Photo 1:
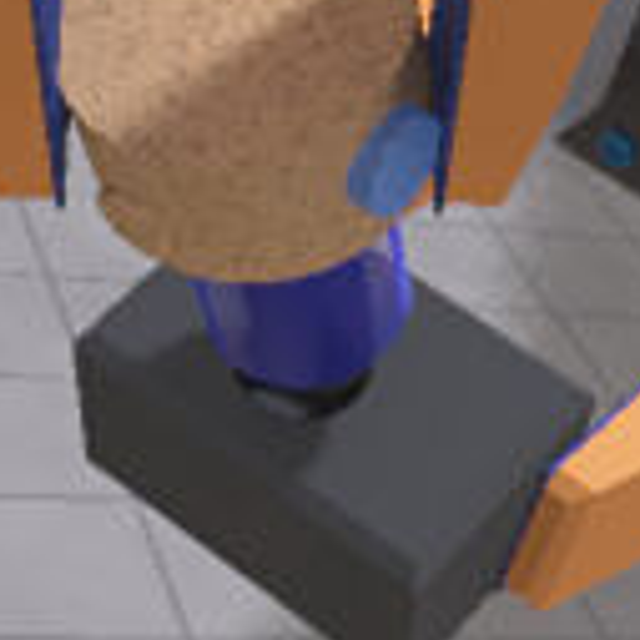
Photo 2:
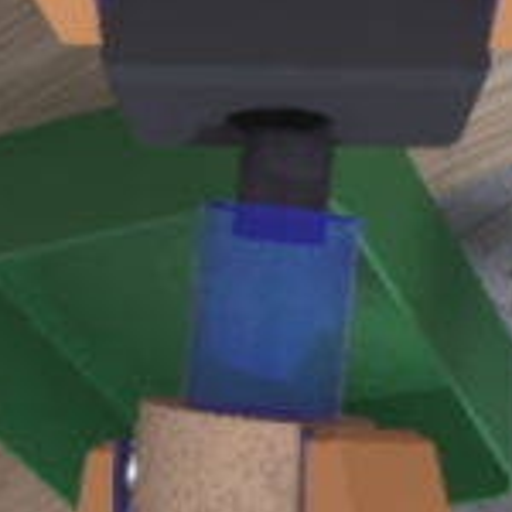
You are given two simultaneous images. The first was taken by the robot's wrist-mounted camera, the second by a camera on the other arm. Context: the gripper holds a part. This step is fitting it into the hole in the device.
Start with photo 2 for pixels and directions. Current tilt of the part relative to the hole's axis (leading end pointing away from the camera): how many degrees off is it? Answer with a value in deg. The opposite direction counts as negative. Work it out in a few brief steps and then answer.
If it were straight, the part would be seen about 74° from end-on
It's seen about 83° from end-on
Its rear end leans 83 - 74 = 9° away from the camera, so its leading end points toward the camera
Final answer: -9

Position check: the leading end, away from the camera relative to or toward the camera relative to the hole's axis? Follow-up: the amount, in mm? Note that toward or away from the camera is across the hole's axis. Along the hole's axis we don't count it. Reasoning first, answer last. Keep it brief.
Photo 2: leading end at (289, 135), hole at (277, 123)
Photo 1: leading end at (322, 352), hole at (303, 361)
Let g be the gap along the axis, d the offset away from photo 2's camera, and s the offset to the right in photo 2
s ≈ 1.2 mm
In photo 2 it looks 1.2 mm out along the axis: 0.96 g + 0.28 d = 1.2
In photo 1 it looks 0.8 mm out along the axis: 0.57 g - 0.65 d - 0.5 s = 0.8
Solving: g = 1.5 mm, d = -0.8 mm
Final answer: Toward, 0.8 mm
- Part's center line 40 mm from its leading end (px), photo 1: (239, 39)
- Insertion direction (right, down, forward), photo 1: [-0.05, 0.49, 0.87]
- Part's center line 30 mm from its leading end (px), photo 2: (258, 418)
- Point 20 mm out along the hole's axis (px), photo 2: (276, 310)
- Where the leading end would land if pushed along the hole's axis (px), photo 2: (289, 121)
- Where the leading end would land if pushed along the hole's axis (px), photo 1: (321, 362)

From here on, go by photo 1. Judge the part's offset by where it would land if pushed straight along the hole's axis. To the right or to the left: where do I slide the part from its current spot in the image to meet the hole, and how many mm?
To the left, 1.6 mm

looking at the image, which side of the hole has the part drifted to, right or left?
right

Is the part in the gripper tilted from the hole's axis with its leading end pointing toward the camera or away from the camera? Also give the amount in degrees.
Away, 3°

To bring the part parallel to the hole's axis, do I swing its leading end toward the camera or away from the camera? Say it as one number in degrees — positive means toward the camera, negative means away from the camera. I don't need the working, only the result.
3
